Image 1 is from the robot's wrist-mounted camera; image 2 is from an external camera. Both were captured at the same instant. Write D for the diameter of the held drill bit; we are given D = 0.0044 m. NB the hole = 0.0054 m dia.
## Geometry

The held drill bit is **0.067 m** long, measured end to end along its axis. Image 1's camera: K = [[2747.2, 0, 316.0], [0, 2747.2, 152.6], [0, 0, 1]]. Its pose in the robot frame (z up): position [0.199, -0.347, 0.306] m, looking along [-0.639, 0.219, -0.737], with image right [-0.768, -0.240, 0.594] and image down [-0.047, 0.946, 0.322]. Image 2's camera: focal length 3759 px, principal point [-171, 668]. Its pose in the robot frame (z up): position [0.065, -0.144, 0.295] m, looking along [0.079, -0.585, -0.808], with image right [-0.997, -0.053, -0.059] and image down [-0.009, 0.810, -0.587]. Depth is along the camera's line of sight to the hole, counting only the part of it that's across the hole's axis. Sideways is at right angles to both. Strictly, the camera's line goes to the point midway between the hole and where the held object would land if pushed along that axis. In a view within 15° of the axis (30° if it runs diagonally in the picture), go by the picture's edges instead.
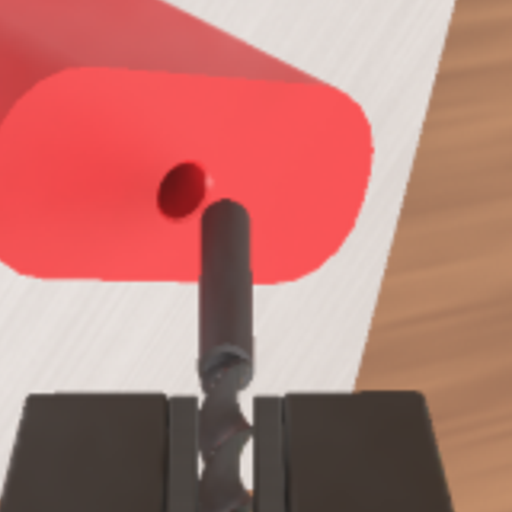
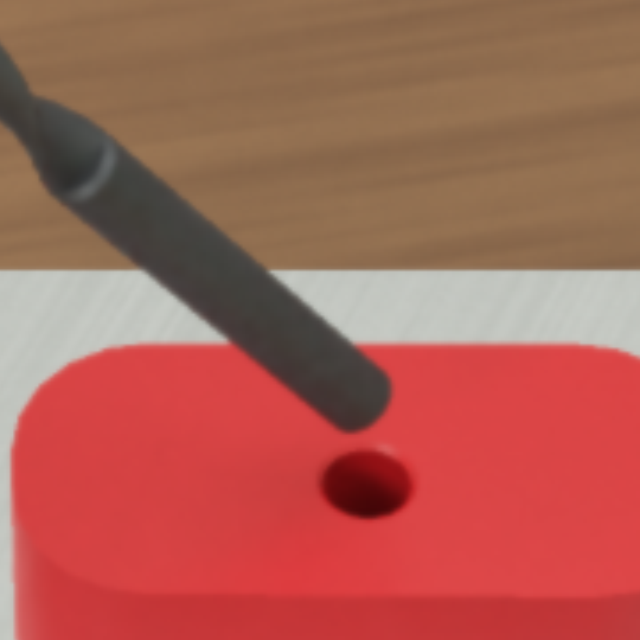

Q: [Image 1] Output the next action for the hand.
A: Tilt the held drill bit's rear end 19.7° toward the top of the picture and 29.1° to the far side, pivoting on its leading end. Move the held drill bit 1 mm to the far side. Then push it straight in.
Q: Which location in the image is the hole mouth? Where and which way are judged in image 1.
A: [184, 191]
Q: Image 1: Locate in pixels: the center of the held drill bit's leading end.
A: [225, 220]
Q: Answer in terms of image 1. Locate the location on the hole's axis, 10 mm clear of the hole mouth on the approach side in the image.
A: [248, 230]
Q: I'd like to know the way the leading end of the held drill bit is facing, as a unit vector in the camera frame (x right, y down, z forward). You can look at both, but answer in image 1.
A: [-0.03, -0.37, 0.93]
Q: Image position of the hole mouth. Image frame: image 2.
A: [367, 480]
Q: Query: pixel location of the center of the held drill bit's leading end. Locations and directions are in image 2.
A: [363, 402]
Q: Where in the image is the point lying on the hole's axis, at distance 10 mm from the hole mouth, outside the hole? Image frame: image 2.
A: [377, 372]
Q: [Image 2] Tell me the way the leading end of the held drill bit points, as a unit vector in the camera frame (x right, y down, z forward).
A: [0.61, 0.37, 0.70]
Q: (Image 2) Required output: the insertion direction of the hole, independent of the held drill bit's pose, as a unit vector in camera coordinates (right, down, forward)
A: [0.06, 0.59, 0.81]
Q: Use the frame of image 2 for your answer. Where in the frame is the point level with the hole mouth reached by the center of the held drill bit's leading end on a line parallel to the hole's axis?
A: [356, 481]
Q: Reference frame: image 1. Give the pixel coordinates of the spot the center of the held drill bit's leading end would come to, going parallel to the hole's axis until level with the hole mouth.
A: [178, 192]
